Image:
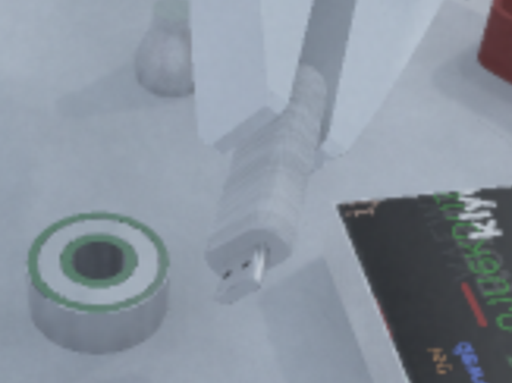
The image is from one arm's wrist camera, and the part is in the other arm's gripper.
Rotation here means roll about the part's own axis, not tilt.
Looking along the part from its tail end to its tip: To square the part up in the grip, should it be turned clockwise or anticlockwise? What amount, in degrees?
5° clockwise

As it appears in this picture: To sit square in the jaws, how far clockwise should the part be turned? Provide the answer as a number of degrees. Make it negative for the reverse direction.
-5
